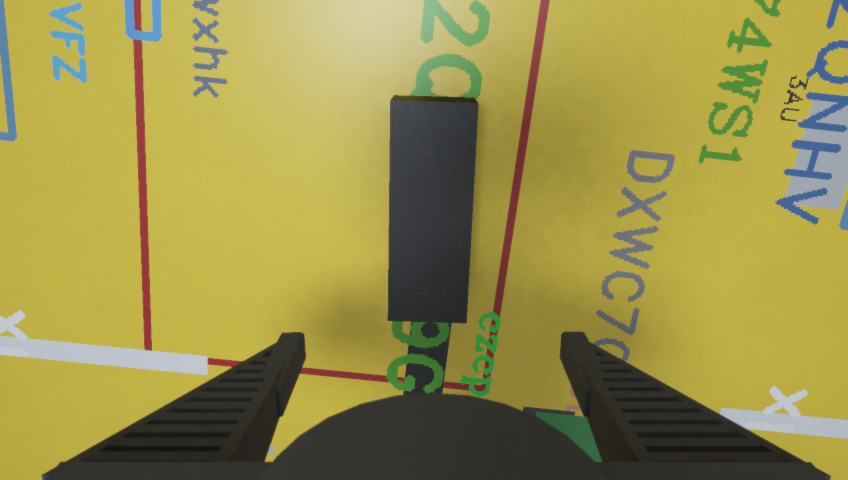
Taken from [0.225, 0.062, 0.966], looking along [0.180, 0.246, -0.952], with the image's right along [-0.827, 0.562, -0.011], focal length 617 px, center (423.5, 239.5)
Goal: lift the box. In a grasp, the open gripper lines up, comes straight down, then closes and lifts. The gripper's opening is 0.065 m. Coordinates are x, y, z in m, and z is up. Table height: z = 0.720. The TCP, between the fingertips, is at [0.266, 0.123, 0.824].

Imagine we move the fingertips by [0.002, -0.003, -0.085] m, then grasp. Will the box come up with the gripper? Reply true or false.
true
